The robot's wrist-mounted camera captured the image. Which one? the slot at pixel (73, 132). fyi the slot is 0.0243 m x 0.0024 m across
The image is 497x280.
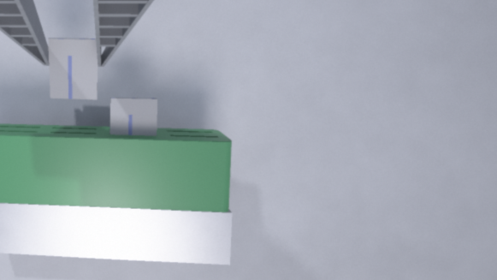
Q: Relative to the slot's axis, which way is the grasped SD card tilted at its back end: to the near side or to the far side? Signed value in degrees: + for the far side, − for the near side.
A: -17

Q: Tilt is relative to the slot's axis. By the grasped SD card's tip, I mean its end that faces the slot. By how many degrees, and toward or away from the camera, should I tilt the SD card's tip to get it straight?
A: 17 degrees, toward the camera.

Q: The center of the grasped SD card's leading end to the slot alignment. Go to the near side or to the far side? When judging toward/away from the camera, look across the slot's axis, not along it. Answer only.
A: Far side

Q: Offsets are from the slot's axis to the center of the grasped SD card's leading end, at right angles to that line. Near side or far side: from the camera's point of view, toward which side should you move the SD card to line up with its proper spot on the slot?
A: Far side

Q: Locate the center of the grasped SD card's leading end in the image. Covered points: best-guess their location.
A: x=73, y=98

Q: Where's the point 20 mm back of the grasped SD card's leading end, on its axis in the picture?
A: x=73, y=61

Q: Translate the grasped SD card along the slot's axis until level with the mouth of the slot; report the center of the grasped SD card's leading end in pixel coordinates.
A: x=73, y=134

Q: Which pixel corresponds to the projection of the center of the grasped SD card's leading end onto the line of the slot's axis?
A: x=73, y=97
